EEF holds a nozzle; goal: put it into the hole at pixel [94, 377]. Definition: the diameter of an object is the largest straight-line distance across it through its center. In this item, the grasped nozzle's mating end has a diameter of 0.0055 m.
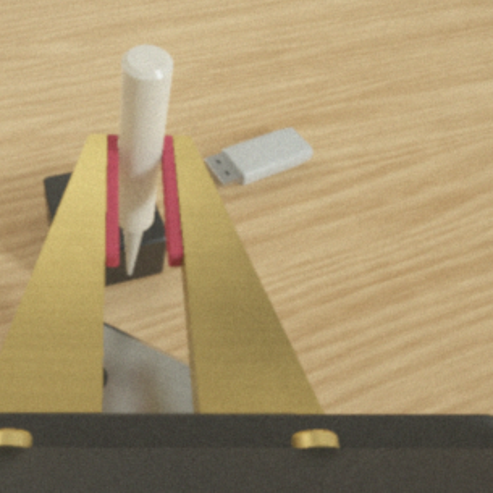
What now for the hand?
Swing the nozzle's upper end 4 degrees to the far side, pivoting on its lower end. Move the nozzle 7.9 mm left and 27.5 mm to the near side. Then slide it straight in.

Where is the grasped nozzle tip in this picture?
(129, 273)

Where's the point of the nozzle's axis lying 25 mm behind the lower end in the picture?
(133, 225)

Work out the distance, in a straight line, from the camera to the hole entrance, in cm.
14.8 cm

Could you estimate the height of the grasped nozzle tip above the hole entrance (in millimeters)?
1.9 mm

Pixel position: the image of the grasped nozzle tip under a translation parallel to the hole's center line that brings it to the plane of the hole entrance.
(129, 276)

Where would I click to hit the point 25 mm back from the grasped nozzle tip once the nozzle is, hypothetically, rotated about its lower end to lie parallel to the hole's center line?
(133, 219)
